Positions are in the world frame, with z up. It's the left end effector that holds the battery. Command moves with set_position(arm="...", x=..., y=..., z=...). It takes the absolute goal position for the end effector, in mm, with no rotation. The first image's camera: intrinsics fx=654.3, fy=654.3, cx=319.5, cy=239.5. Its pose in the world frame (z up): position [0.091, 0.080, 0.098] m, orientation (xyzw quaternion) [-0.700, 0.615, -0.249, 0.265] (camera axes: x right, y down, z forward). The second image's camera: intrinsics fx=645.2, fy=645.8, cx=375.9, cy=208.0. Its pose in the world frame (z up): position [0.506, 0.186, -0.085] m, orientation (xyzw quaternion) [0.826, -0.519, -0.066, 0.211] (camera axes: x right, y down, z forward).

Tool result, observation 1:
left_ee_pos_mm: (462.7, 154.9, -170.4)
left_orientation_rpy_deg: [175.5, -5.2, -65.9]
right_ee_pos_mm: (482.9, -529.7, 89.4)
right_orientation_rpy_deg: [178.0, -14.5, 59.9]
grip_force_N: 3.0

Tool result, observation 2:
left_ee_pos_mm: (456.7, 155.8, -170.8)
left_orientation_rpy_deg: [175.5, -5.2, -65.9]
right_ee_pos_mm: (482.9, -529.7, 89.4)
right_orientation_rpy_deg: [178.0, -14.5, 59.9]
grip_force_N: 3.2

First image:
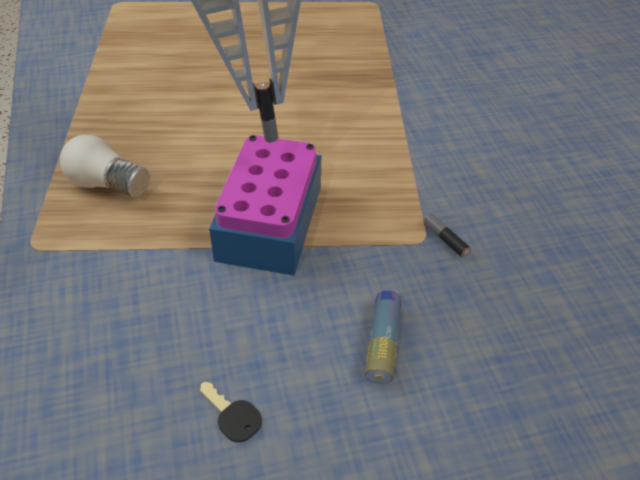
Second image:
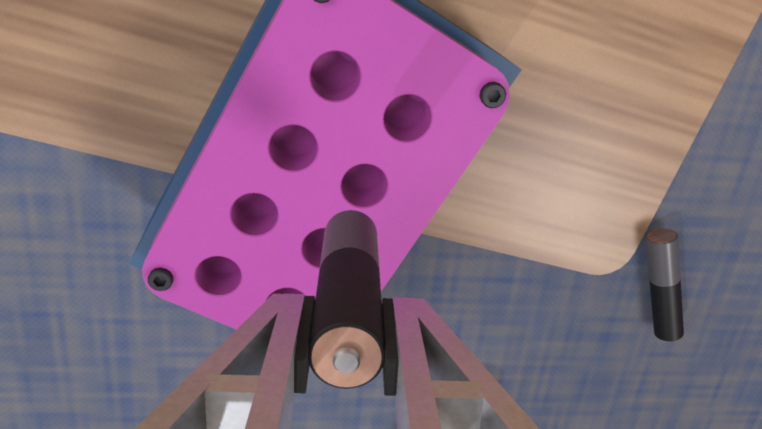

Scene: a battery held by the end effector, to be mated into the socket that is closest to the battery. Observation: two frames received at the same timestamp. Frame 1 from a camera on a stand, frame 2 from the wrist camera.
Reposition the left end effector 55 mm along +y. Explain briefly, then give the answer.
Now at (456.7, 155.8, -170.8)
Move by (0.0, 55.0, 0.0)
x: 456.7 + 0.0 = 456.7
y: 155.8 + 55.0 = 210.8
z: -170.8 + 0.0 = -170.8
Answer: set_position(arm="left", x=456.7, y=210.8, z=-170.8)
